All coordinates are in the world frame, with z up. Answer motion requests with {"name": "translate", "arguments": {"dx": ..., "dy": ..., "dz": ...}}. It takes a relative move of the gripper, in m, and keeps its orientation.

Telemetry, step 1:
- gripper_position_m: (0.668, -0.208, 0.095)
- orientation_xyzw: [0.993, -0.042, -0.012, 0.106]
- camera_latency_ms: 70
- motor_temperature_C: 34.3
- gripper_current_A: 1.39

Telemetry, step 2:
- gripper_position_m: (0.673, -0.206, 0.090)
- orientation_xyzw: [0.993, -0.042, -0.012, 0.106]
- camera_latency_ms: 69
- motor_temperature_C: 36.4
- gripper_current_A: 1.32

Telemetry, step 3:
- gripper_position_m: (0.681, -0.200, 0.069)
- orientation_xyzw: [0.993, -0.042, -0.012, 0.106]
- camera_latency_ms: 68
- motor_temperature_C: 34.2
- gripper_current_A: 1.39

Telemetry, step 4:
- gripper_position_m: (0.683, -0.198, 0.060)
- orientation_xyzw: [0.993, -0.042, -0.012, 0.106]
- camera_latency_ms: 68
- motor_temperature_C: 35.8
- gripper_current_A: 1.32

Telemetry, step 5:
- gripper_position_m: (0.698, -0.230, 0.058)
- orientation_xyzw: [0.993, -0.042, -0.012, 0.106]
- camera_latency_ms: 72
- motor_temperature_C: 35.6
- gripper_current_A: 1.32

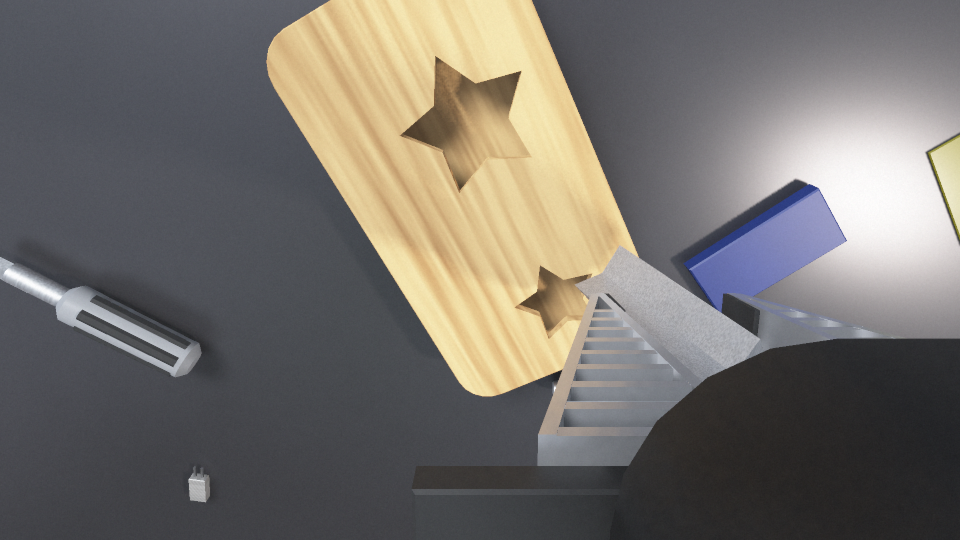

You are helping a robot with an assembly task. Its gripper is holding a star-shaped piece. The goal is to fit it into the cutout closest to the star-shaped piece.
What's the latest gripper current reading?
1.32 A

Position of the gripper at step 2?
(0.673, -0.206, 0.090)

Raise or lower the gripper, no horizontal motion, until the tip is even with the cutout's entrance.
{"name": "translate", "arguments": {"dx": 0.000, "dy": 0.000, "dz": -0.017}}

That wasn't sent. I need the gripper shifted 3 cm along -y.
{"name": "translate", "arguments": {"dx": 0.000, "dy": -0.030, "dz": 0.000}}
